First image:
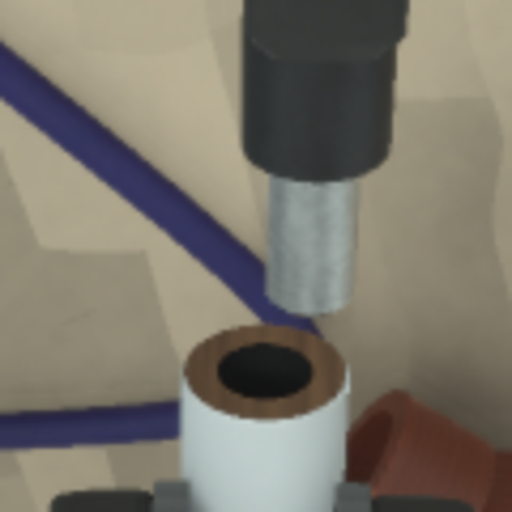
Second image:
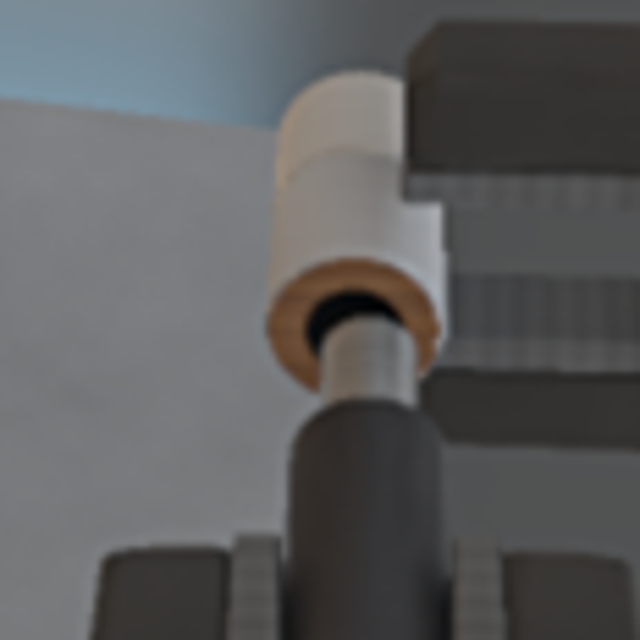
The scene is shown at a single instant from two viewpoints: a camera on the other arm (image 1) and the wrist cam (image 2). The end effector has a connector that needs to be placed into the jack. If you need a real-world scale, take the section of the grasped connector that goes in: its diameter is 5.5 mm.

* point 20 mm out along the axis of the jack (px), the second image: (349, 529)
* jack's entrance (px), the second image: (354, 330)
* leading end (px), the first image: (309, 300)
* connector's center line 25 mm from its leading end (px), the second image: (365, 621)
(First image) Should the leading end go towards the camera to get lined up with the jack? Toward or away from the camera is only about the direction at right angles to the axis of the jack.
no
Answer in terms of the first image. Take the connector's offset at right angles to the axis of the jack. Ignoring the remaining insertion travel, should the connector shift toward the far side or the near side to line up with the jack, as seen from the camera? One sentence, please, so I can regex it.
It should shift toward the far side.
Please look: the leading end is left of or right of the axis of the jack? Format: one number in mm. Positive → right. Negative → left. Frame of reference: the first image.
2.7
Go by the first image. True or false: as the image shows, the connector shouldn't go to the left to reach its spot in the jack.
False
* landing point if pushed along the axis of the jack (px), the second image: (371, 293)
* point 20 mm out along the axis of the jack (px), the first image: (271, 93)
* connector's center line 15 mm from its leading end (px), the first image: (318, 82)
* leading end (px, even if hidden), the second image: (370, 350)
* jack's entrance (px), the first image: (265, 371)
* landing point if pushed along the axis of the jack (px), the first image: (306, 381)
